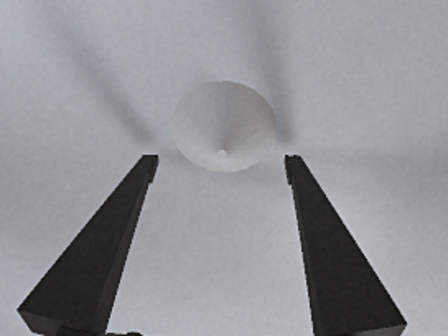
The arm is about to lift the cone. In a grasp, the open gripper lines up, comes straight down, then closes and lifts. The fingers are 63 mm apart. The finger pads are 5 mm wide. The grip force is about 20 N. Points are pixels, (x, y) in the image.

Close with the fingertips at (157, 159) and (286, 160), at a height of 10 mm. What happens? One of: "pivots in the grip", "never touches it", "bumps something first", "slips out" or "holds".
slips out
